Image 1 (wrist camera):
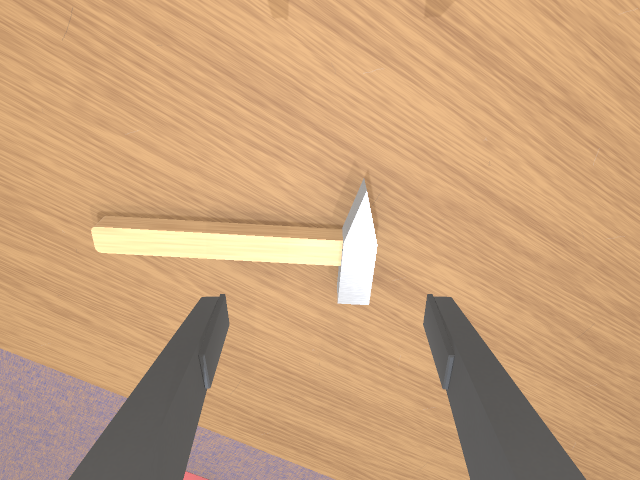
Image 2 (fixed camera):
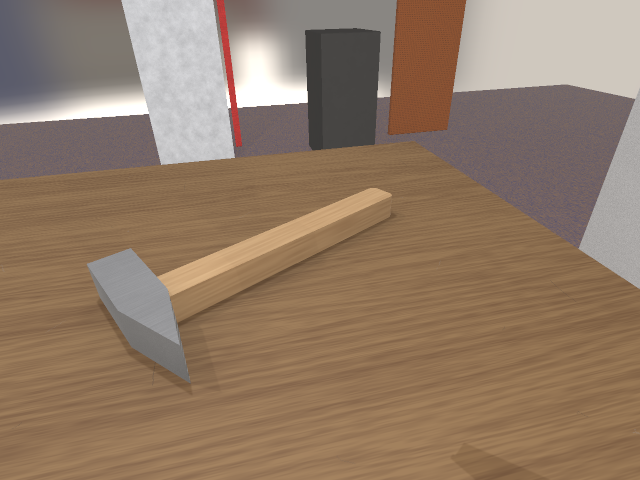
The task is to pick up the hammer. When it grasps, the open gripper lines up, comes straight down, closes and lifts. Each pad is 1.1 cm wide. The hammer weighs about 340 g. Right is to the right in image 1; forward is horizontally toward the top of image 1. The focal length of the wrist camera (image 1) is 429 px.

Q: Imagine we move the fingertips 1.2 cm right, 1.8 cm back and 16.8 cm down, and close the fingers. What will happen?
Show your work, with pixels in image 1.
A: Open fingertips: (300, 169) and (386, 169)
Their height above the table: 1.4 cm
Way in: clear.
Between the pads: nothing. They close 0.5 cm to the side of it.
Answer: The fingers miss it, and close on air.
